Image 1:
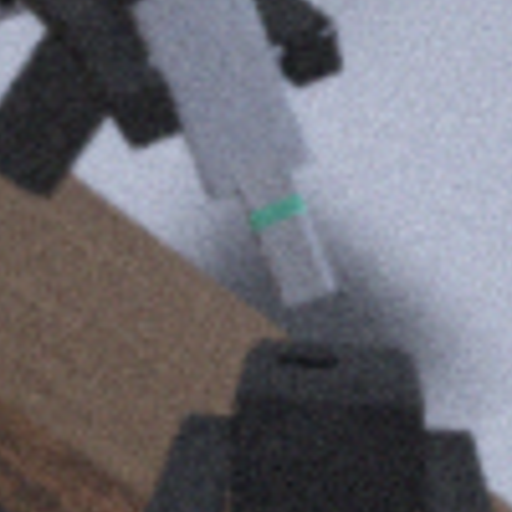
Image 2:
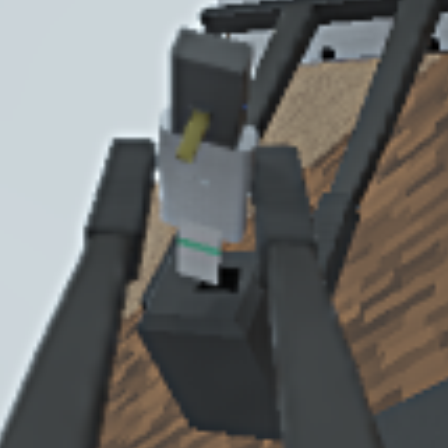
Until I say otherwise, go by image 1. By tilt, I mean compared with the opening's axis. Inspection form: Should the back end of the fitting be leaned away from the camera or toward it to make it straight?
The back end should be leaned 11° toward the camera.
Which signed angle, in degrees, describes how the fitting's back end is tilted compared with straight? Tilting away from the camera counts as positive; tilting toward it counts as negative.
+11°
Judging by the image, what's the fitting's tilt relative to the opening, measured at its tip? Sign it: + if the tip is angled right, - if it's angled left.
25°
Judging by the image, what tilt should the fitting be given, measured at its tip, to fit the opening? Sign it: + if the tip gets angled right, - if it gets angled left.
-25°
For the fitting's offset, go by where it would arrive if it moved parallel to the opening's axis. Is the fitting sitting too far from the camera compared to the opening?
Yes
